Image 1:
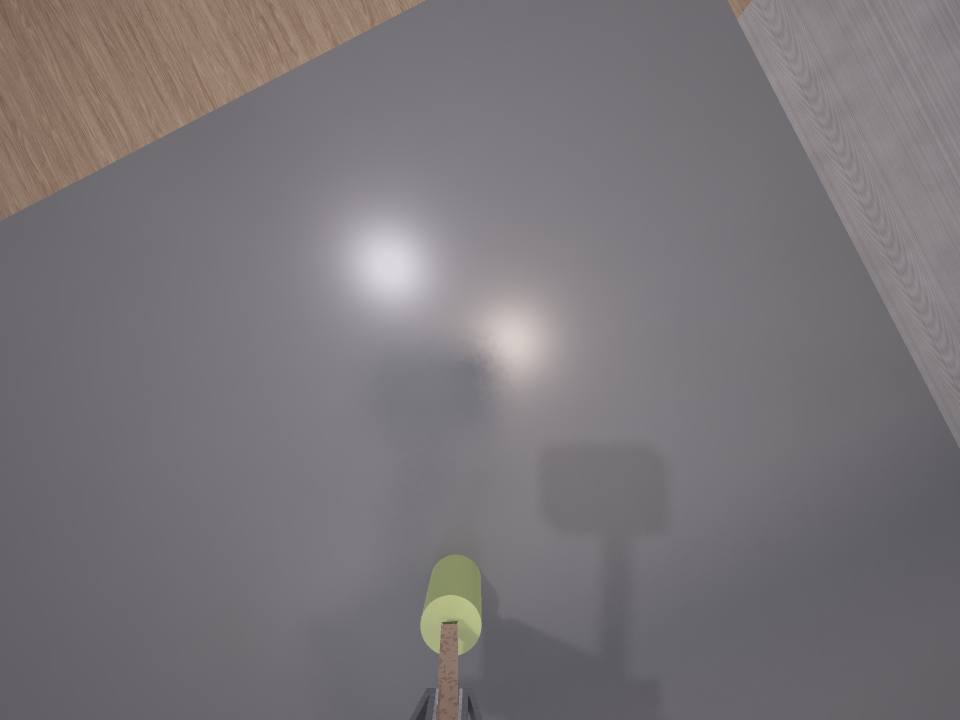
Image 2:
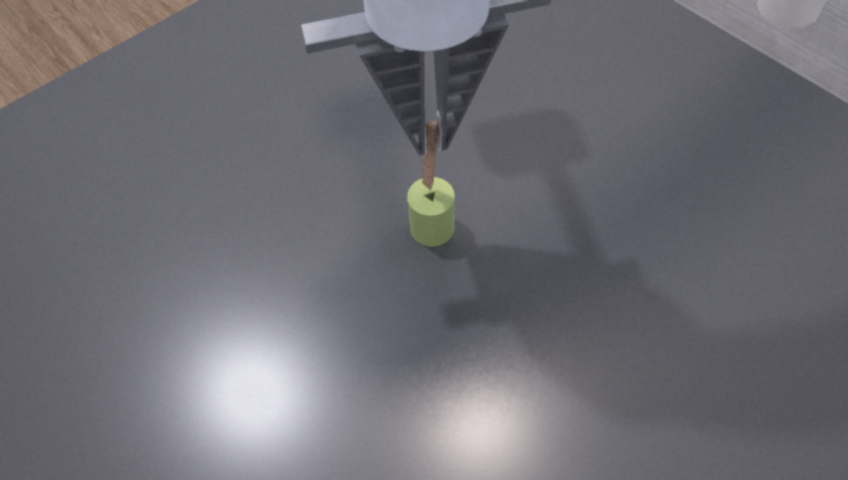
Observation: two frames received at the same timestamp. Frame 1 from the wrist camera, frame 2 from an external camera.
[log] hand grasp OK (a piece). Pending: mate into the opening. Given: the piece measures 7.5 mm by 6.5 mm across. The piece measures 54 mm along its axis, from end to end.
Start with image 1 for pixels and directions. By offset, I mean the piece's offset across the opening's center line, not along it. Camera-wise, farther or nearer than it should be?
Nearer
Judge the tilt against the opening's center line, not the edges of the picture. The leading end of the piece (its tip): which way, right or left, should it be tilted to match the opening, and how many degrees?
Right, 4°
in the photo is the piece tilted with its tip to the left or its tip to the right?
left
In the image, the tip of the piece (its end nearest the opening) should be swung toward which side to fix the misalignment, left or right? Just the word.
right
